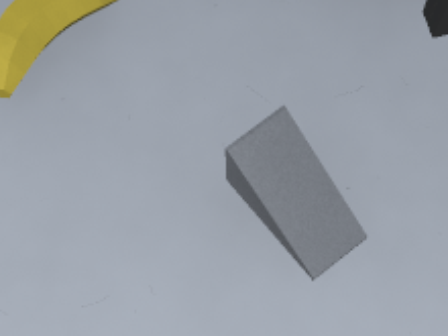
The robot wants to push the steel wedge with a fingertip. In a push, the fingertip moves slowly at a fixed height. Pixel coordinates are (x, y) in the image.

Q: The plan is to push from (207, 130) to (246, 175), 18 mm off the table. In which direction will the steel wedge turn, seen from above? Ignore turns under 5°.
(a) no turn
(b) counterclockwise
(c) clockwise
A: b
